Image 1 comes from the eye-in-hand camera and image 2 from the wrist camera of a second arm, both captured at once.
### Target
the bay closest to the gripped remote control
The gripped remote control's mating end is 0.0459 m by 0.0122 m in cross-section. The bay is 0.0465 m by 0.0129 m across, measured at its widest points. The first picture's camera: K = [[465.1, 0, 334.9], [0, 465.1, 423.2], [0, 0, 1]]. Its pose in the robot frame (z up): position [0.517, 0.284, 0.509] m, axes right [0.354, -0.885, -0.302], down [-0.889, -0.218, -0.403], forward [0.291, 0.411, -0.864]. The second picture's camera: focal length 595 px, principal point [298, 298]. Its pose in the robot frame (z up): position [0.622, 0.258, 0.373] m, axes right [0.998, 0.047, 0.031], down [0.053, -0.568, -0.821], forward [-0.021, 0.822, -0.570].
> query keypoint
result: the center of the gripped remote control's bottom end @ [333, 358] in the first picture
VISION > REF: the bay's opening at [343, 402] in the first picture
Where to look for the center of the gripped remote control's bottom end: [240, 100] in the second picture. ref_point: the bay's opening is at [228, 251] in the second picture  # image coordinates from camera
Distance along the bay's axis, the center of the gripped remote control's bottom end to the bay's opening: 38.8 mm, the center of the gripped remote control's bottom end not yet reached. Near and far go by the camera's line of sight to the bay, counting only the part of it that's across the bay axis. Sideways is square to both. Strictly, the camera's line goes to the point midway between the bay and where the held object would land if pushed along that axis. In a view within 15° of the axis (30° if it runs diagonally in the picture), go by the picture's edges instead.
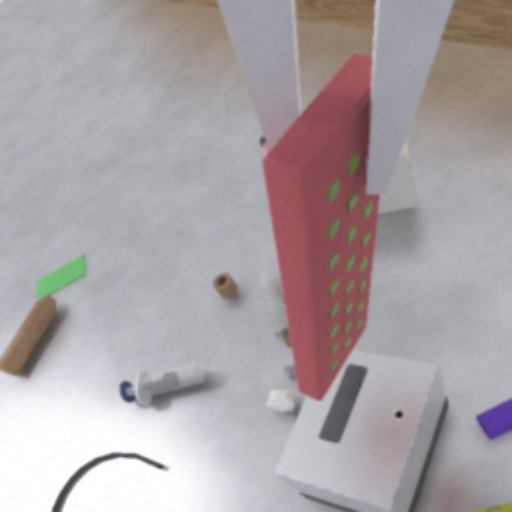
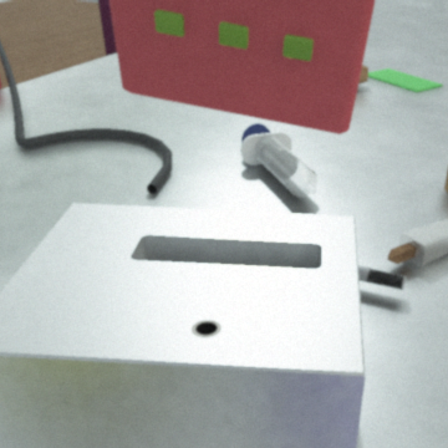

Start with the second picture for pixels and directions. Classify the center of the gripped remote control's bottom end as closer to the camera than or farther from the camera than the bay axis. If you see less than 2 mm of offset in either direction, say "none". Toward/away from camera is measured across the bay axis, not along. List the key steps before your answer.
The second picture: lower end at [240, 100], bay at [228, 251]
The first picture: lower end at [333, 358], bay at [343, 402]
Let g be the gap along the axis, d the offset away from the second picture's camera, and s the offset to the right in the second picture
s ≈ 3.7 mm
In the second picture it looks 30.5 mm out along the axis: 0.86 g + 0.5 d - 0.01 s = 30.5
In the first picture it looks 6.9 mm across the axis (right is positive): -0.75 d + 0.66 s = 6.9
Solving: g = 39.0 mm, d = -5.9 mm
=> closer
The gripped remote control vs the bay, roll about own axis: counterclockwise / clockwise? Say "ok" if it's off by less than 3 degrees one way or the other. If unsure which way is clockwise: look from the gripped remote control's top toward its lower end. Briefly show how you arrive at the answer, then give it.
Across its lower end, its midline runs from [137, 80] to [344, 120]
Matched to the bay, that would run from [133, 86] to [345, 113]
So it's rolled about 6° clockwise
=> clockwise
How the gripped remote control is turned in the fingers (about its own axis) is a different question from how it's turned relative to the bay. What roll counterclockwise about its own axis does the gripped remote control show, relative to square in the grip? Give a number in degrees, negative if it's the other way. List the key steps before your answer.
Across its lower end, its midline runs from [137, 80] to [344, 120]
Square in the fingers, that would run from [132, 110] to [338, 91]
So it's rolled about 28° clockwise
=> -28
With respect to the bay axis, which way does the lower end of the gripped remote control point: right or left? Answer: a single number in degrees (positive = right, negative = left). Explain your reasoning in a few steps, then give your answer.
Lower end at [240, 100]
10 mm back along its center line: [241, 54]
If it were straight, that would be at [239, 48]
The difference has a component of 2.1 px right
At about 5.22 px/mm, that's 2.1 / 5.22 = 0.4 mm
Its top leans asin(0.4 / 10) = 2° that way, so its lower end points left
=> -2
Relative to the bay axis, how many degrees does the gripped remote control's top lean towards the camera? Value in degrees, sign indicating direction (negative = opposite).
18
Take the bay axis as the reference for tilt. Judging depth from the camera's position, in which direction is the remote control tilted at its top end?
Toward the camera's position
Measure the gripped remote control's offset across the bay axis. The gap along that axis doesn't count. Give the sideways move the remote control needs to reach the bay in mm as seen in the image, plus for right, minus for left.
-3.7 mm
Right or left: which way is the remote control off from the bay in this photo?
It's off to the right.
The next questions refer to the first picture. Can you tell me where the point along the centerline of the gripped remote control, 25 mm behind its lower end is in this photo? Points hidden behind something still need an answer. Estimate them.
[333, 326]
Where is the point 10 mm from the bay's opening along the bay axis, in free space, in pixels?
[338, 393]
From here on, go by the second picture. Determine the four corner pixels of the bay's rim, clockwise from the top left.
[142, 234], [322, 243], [321, 270], [128, 260]
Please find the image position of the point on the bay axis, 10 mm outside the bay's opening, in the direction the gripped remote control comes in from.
[227, 215]
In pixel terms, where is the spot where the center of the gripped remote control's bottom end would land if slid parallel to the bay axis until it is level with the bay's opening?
[244, 263]
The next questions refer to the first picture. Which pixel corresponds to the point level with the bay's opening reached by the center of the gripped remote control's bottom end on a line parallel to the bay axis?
[355, 396]
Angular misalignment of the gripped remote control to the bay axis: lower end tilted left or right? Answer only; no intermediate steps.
left
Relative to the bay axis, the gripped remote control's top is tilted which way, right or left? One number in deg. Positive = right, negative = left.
15
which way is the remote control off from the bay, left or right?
right
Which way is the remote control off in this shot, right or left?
It's off to the right.
